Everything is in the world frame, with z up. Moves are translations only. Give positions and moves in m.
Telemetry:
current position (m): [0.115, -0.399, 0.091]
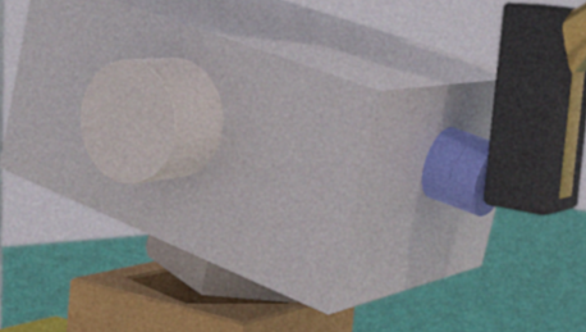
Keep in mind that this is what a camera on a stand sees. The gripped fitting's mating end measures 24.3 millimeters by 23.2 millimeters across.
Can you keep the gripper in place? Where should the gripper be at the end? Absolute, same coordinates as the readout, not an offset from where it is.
[0.115, -0.399, 0.091]
